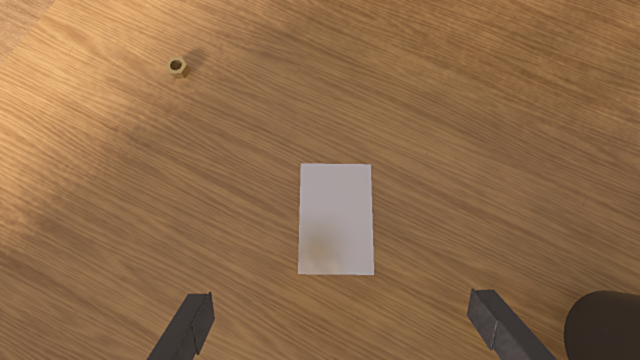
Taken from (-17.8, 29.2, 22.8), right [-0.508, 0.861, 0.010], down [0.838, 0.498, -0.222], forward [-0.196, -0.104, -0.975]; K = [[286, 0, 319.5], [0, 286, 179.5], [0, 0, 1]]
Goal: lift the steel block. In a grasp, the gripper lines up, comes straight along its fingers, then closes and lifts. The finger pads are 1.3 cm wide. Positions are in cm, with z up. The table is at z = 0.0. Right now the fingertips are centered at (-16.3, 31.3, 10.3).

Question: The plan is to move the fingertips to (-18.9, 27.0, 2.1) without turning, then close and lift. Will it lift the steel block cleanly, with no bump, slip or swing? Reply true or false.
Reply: true
